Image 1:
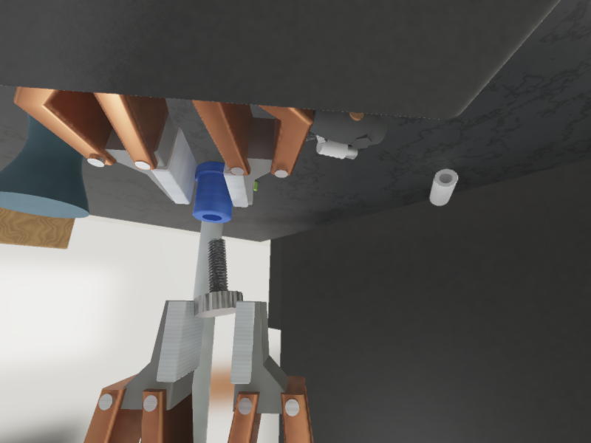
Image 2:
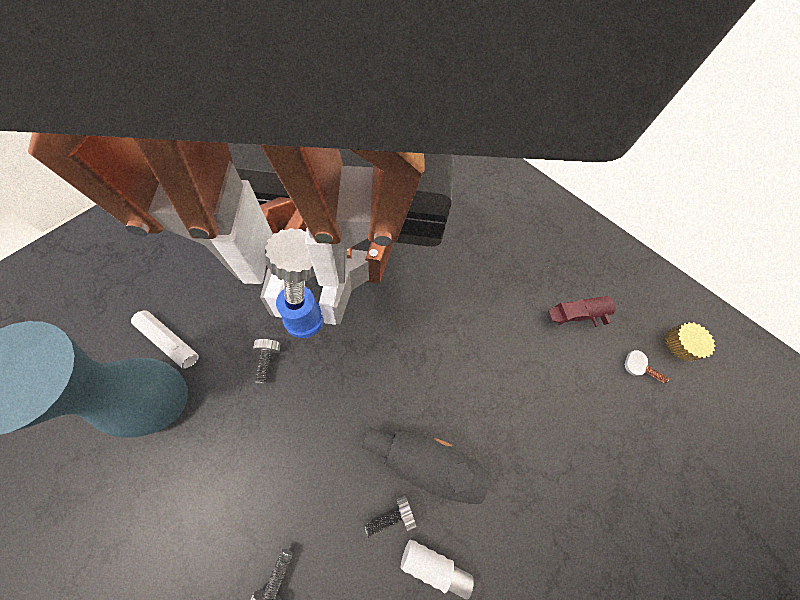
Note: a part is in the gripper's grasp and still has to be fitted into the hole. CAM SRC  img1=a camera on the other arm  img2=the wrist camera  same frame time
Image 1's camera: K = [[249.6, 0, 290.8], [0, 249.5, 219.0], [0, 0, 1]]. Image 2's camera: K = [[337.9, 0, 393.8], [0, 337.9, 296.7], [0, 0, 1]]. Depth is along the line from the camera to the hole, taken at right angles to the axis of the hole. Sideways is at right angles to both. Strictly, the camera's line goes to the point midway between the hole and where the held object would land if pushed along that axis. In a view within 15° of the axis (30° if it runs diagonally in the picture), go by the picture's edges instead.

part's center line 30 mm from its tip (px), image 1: (219, 309)
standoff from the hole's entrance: 10.7 mm
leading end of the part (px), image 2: (294, 296)

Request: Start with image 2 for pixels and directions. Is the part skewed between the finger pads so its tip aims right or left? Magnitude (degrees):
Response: left, 11°

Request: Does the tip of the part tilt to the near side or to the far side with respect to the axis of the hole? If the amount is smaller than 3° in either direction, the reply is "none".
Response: none
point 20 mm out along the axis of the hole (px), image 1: (207, 261)
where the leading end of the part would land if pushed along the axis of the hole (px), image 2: (299, 306)

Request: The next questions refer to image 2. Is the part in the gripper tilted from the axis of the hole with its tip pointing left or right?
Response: left

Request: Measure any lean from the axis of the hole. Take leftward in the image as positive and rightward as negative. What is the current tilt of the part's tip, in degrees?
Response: 13°
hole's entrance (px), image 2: (294, 301)

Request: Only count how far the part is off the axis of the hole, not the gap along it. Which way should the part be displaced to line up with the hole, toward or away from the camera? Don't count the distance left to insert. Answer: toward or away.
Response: away

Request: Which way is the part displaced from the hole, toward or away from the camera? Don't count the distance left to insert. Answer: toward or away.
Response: toward
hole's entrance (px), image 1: (212, 217)
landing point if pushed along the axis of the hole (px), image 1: (219, 219)
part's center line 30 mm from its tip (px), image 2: (294, 251)
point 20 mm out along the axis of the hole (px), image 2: (284, 280)
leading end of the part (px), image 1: (216, 241)

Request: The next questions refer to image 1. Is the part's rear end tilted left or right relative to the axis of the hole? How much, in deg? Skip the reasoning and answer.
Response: right, 7°

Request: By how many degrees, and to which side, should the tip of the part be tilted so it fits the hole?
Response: 7° to the right

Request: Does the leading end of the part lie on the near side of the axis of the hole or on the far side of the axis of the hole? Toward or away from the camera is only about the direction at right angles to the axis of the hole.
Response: far side
